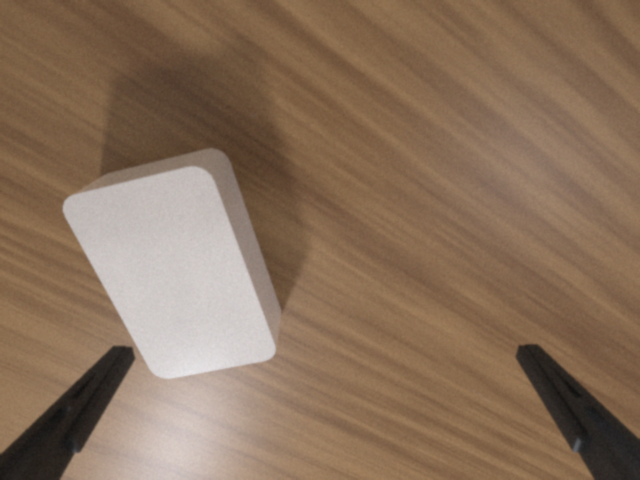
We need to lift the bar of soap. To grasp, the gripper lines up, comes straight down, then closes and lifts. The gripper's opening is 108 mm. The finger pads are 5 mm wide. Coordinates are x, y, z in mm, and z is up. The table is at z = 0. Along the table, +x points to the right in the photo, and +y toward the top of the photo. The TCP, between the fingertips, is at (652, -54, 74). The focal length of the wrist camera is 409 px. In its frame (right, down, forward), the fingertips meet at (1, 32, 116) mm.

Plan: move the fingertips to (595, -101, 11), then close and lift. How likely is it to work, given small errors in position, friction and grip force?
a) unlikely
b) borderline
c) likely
a

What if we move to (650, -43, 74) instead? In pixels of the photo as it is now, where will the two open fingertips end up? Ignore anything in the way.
(119, 320) and (517, 319)

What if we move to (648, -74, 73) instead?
(137, 400) and (489, 400)

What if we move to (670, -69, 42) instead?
(228, 325) and (520, 324)
